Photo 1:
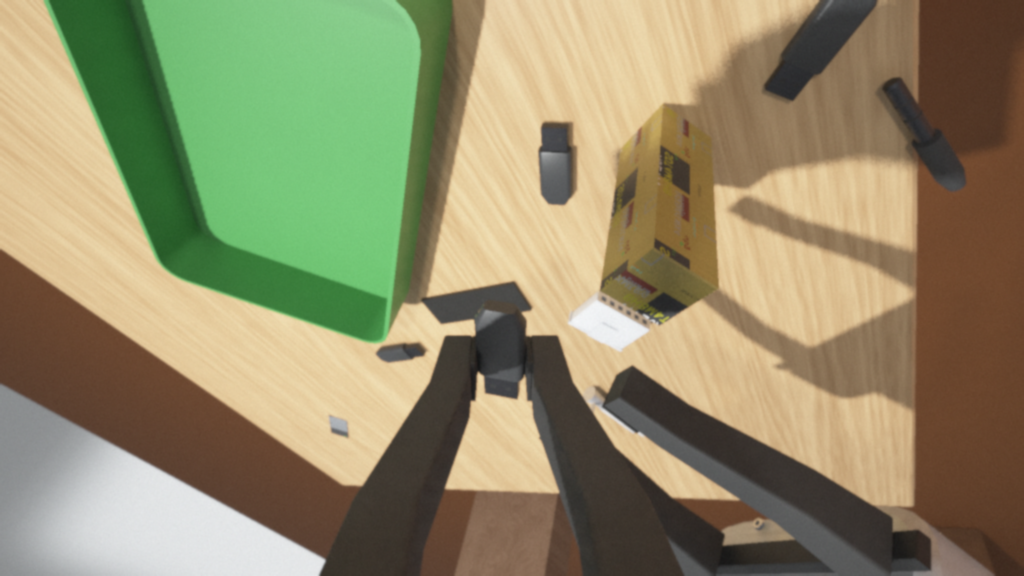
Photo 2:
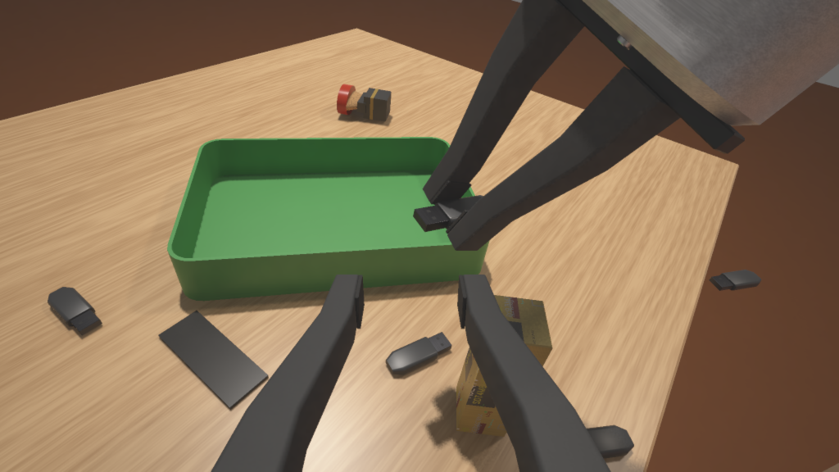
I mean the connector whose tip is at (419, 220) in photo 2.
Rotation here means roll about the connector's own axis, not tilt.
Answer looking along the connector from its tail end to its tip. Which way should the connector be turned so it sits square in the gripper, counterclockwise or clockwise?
Counterclockwise
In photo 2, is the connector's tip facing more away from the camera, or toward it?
Toward
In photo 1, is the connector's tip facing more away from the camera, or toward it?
Away
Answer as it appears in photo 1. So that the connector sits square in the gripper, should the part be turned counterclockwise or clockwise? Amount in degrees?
13.5° counterclockwise
